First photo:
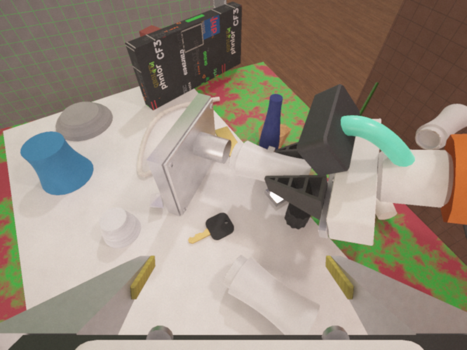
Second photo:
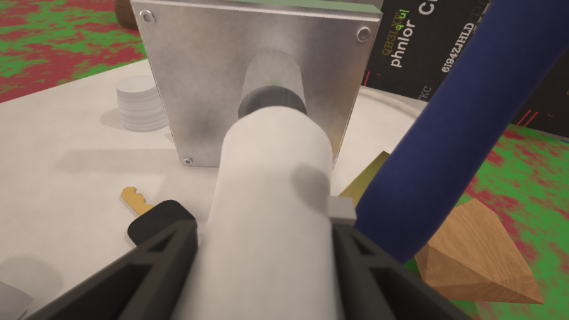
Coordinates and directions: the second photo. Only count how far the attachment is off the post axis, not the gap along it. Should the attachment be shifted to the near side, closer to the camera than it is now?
Yes

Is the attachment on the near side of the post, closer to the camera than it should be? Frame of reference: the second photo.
No

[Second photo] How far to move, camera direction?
5.3 mm toward the camera.

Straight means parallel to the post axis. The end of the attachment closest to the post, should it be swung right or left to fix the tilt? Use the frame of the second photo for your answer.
It should be swung left.

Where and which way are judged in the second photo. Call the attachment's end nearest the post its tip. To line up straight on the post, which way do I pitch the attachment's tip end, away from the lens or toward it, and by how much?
Toward the lens, 2°

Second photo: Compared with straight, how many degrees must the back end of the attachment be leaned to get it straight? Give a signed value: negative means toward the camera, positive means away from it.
+2°

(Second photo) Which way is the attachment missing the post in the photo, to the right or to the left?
It's missing it to the right.
